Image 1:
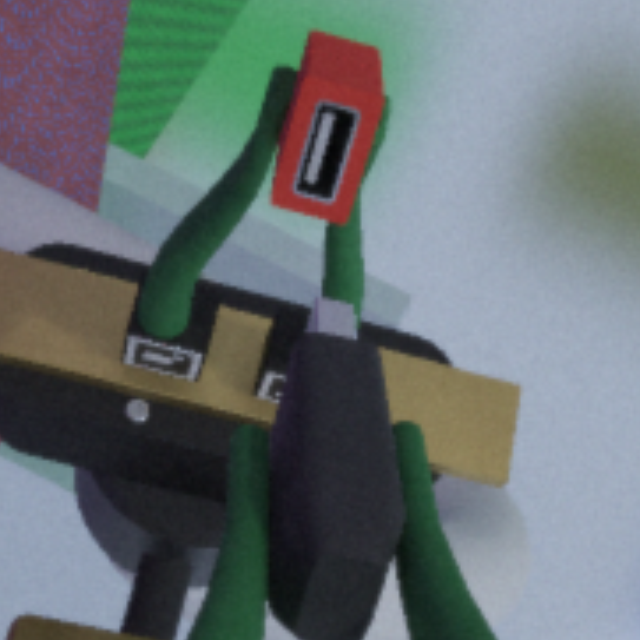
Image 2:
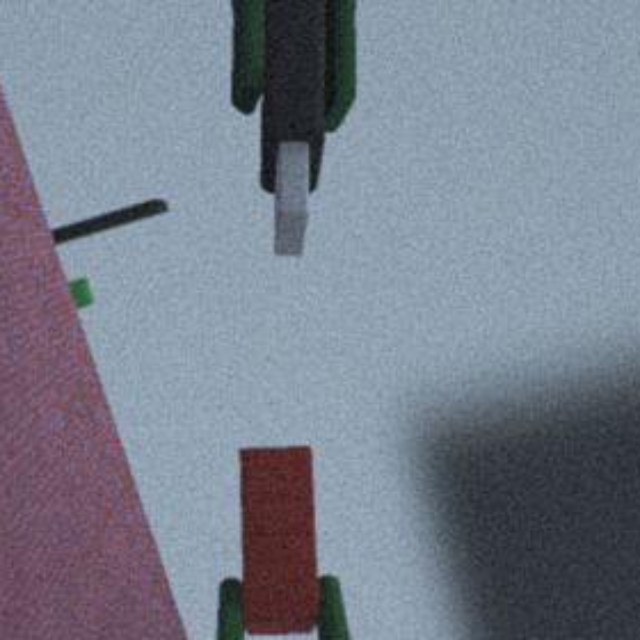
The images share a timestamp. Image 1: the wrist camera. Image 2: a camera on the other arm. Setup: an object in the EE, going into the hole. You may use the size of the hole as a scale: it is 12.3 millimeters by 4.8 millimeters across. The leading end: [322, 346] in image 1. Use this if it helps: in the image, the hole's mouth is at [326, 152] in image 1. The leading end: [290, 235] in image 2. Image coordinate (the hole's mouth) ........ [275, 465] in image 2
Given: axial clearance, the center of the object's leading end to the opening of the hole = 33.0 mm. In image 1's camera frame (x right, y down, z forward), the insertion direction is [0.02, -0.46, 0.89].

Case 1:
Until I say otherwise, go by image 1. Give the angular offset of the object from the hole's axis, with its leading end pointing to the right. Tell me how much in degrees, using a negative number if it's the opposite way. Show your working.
Leading end at [322, 346]
30 mm back along its center line: [331, 488]
If it were straight, that would be at [316, 489]
The difference has a component of 14.7 px to the right
At about 10.67 px/mm, that's 14.7 / 10.67 = 1.4 mm
Its rear end leans asin(1.4 / 30) = 3° that way, so its leading end points to the left
So: -3
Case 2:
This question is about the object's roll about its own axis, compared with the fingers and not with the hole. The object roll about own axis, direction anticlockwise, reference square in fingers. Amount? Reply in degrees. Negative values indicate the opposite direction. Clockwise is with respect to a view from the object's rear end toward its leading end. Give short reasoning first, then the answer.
Across its leading end, its midline runs from [302, 342] to [341, 350]
Square in the fingers, that would run from [302, 347] to [341, 346]
So it's rolled about 14° clockwise
So: -14
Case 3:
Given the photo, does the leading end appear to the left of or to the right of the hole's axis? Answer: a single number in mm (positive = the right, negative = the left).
0.5
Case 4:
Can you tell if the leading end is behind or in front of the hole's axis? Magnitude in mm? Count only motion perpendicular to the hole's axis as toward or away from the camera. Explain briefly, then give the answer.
Image 1: leading end at [322, 346], hole at [326, 152]
Image 2: leading end at [290, 235], hole at [275, 465]
Let g be the gap along the axis, d the offset away from image 1's camera, and s the offset to the right in image 1
s ≈ 0.5 mm
In image 1 it looks 21.8 mm out along the axis: 0.31 g + 0.95 d = 21.8
In image 2 it looks 34.9 mm out along the axis: 0.95 g + 0.29 d - 0.08 s = 34.9
Solving: g = 33.1 mm, d = 12.2 mm
So: Behind, 12.2 mm
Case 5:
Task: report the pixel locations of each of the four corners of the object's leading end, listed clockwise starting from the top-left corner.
[314, 295], [353, 303], [328, 395], [291, 388]
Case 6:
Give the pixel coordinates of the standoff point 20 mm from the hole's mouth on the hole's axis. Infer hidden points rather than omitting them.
[323, 206]
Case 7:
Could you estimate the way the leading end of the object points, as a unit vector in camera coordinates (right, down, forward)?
[-0.02, -0.46, 0.89]
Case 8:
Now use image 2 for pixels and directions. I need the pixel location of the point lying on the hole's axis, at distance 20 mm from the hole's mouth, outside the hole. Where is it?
[271, 348]
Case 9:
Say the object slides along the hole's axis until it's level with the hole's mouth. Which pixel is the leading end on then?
[299, 440]
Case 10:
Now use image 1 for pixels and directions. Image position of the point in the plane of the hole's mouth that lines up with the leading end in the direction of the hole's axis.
[326, 237]
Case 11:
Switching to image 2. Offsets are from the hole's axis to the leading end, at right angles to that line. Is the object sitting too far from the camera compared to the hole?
No
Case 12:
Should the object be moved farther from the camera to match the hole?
Yes
